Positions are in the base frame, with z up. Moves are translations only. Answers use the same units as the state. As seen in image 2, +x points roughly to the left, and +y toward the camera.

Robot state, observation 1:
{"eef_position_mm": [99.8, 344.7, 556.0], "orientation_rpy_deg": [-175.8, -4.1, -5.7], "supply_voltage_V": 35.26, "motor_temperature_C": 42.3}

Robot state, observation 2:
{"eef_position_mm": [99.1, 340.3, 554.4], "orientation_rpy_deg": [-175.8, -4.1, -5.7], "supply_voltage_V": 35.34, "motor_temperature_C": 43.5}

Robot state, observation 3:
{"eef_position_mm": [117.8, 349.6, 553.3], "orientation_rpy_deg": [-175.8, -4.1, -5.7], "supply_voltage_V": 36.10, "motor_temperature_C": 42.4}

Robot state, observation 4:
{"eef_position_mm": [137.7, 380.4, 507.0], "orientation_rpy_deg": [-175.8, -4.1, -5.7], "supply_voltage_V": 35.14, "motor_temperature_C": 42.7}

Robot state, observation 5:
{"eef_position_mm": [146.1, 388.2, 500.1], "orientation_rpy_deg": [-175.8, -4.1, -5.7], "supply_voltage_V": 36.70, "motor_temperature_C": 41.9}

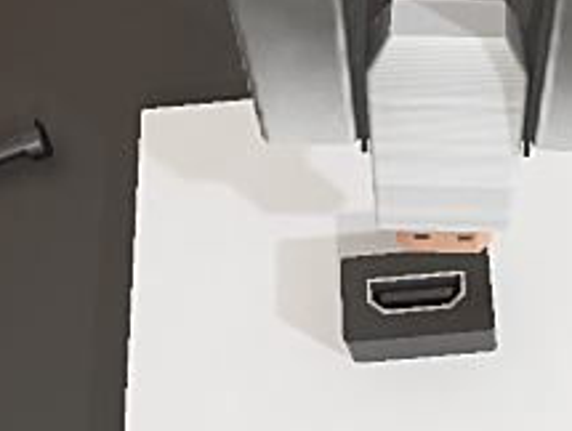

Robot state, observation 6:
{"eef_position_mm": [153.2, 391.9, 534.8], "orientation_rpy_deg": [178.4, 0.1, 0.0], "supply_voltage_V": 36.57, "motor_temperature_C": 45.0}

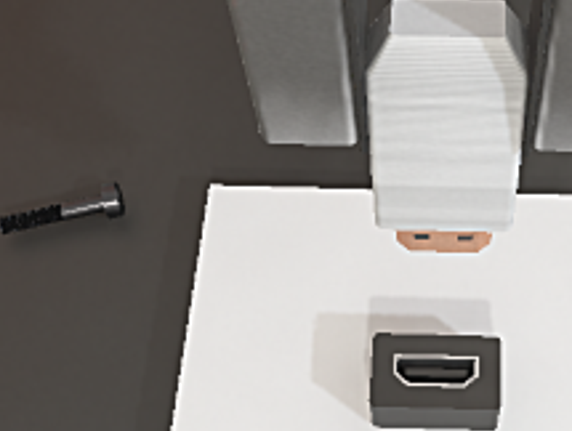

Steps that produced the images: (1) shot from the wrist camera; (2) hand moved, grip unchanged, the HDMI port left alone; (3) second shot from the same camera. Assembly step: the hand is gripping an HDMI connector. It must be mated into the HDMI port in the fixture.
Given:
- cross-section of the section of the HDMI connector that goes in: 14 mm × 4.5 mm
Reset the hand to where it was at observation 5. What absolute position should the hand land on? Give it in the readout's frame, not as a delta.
[146.1, 388.2, 500.1]
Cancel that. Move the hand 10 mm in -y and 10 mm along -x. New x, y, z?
[143.2, 381.9, 534.8]
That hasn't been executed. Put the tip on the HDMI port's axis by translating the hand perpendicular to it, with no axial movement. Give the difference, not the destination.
[0.8, 2.5, 0.0]
